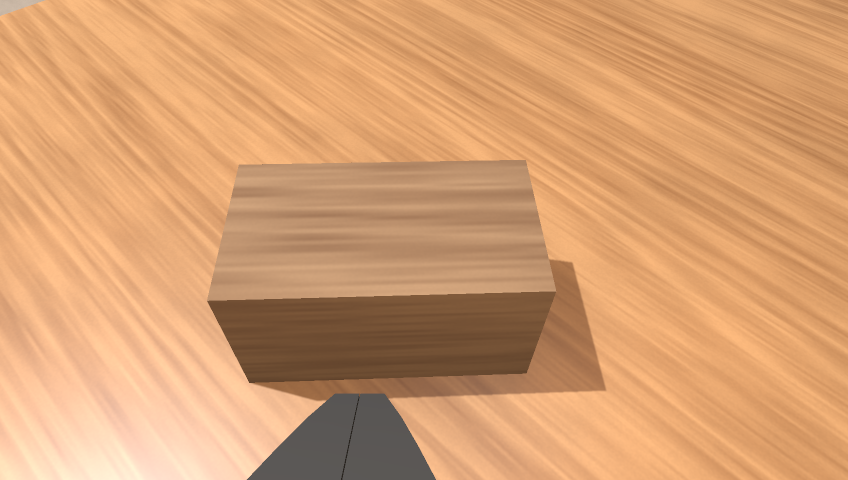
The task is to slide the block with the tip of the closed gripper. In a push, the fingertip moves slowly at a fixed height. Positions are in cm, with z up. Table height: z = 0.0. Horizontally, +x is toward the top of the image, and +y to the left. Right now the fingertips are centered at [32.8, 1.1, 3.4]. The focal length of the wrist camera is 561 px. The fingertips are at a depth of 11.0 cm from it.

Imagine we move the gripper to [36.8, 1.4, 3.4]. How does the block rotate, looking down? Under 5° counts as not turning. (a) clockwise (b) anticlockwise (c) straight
a
